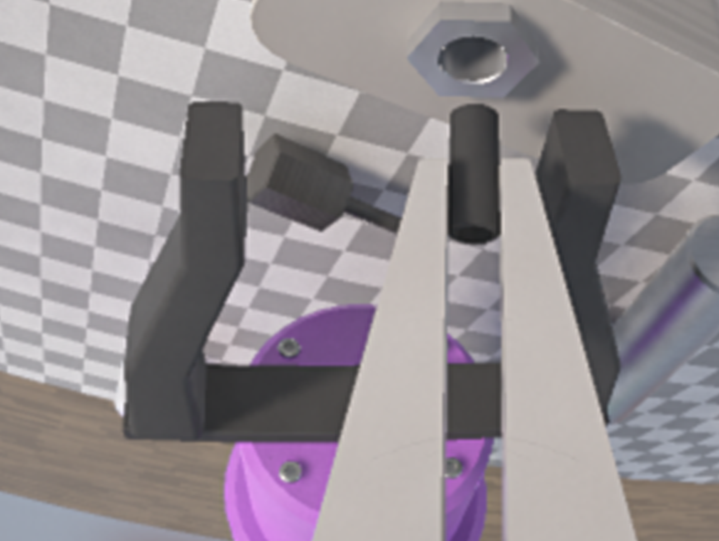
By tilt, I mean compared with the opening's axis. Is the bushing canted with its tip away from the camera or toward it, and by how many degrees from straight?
Tip toward the camera, 5°
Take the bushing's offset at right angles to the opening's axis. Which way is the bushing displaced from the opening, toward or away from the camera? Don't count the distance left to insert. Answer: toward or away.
away
